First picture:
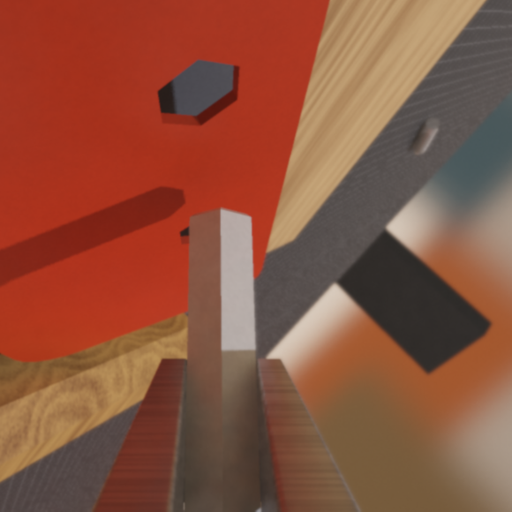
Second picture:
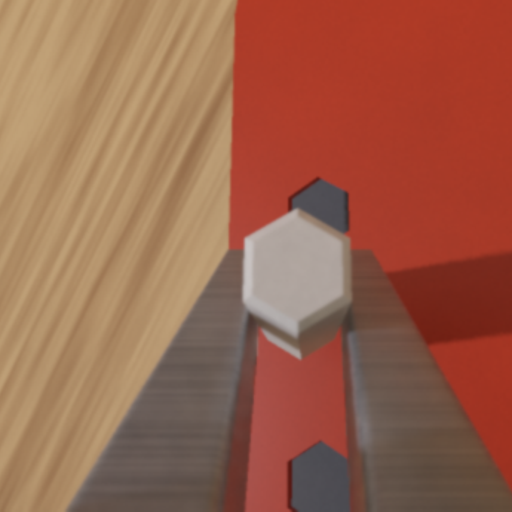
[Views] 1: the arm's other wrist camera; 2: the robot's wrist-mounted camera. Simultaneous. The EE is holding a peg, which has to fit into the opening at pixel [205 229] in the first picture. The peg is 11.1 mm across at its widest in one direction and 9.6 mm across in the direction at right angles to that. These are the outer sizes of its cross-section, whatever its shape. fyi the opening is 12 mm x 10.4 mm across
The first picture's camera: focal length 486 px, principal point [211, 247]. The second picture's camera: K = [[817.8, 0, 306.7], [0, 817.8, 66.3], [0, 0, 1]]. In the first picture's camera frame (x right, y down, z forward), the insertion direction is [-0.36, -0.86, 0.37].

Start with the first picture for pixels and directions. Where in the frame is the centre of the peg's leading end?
[220, 219]
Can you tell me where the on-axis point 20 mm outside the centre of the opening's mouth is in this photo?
[244, 322]
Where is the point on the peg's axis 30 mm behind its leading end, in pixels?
[221, 416]
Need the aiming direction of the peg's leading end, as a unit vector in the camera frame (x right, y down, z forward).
[0.00, -0.93, 0.37]
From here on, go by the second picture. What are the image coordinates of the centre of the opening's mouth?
[318, 213]
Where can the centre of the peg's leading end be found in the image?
[301, 319]
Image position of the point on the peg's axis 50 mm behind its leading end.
[297, 268]
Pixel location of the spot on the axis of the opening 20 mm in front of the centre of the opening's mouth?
[268, 189]
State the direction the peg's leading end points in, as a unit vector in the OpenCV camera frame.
[0.00, 0.38, 0.93]
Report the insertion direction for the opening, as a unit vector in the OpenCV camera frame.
[0.36, 0.33, 0.87]
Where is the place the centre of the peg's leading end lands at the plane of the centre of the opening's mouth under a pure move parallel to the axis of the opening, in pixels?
[317, 322]
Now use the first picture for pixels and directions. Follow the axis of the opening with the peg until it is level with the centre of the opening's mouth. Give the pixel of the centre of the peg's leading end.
[205, 186]
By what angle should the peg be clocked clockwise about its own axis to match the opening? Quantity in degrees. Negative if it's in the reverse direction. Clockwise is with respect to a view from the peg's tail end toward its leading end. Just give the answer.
0.0
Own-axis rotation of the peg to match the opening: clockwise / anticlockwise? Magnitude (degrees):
0.0°
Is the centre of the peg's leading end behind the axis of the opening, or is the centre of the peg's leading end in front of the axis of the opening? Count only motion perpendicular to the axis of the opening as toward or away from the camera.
in front
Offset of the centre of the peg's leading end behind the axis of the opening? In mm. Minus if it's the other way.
-16
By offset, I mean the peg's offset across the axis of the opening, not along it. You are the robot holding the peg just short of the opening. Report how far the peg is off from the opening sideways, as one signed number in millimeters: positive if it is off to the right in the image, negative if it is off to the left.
+3 mm
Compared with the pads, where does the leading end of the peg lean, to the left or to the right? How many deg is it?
0.0°
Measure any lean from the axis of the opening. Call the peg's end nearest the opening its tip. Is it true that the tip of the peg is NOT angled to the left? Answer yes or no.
yes
